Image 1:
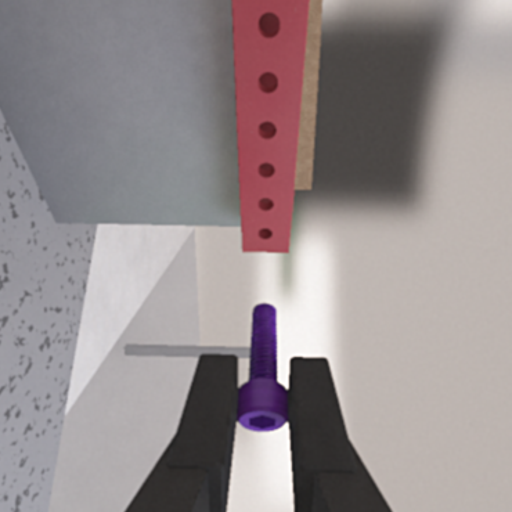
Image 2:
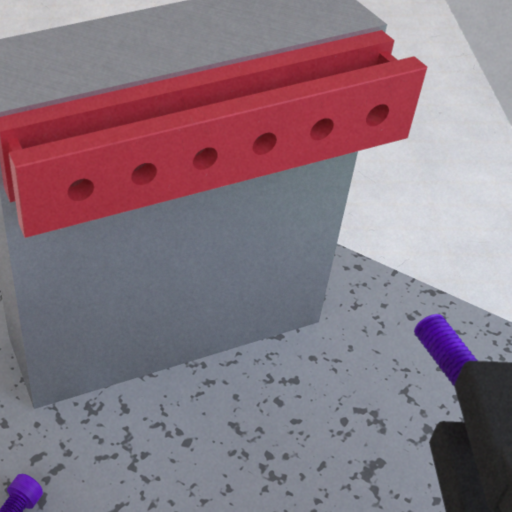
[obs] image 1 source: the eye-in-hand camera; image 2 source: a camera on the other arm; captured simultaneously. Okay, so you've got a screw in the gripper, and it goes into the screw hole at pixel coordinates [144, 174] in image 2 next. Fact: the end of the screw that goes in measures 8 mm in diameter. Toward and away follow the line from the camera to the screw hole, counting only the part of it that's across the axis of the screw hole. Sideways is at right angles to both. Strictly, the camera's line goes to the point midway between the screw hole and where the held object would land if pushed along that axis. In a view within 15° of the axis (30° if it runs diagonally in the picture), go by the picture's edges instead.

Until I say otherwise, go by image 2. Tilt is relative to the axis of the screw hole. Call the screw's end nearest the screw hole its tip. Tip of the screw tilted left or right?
Right
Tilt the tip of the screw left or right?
Left
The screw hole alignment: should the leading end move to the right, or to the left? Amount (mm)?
Left, 36.6 mm
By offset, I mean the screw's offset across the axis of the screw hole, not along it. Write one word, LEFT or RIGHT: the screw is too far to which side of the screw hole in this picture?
RIGHT
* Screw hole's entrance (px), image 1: (268, 82)
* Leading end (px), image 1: (264, 310)
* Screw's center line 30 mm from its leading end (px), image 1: (262, 407)
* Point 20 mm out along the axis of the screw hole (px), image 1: (267, 101)
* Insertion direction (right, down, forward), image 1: [0.02, -0.66, 0.75]
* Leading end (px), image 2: (428, 324)
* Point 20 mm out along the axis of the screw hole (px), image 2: (169, 214)
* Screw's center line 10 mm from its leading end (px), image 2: (452, 355)
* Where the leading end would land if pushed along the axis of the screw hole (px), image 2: (270, 141)
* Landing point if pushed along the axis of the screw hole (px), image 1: (267, 173)
